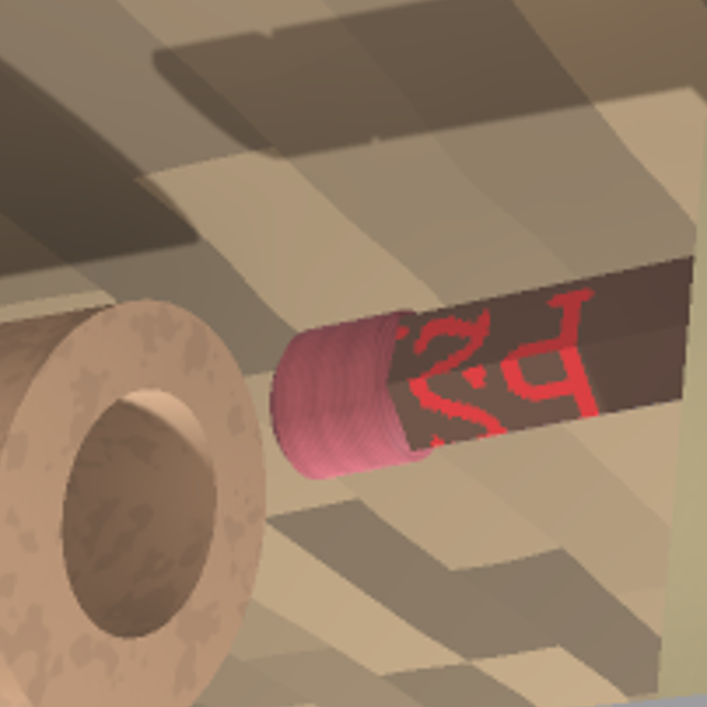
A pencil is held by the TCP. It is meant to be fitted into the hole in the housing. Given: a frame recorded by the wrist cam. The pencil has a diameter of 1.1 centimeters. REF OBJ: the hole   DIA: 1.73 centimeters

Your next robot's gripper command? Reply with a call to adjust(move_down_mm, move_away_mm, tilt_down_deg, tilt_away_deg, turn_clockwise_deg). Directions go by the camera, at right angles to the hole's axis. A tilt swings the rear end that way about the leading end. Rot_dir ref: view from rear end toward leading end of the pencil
adjust(5.8, -2.3, 2, 0, 0)
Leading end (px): (304, 405)
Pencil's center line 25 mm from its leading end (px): (609, 344)
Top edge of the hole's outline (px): (145, 389)
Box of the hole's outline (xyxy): [62, 390, 215, 638]
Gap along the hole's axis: 12.0 mm
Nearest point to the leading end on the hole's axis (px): (288, 489)
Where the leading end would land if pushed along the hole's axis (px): (164, 426)
